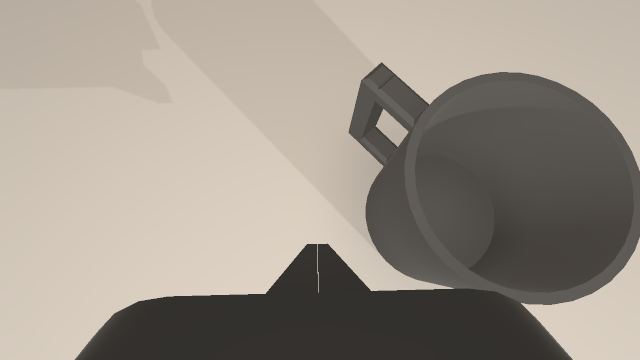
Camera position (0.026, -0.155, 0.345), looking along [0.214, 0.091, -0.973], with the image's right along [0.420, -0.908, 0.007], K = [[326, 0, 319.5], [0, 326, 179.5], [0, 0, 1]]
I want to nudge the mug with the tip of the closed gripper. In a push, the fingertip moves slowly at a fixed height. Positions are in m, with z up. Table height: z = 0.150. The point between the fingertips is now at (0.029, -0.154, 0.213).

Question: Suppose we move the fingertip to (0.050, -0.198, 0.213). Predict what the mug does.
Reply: It slides, and turns counterclockwise by about 15° (seen from above).

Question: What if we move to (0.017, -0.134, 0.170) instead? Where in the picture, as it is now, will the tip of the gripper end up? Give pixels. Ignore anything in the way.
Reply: (274, 256)

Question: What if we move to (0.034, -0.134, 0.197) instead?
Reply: (281, 221)
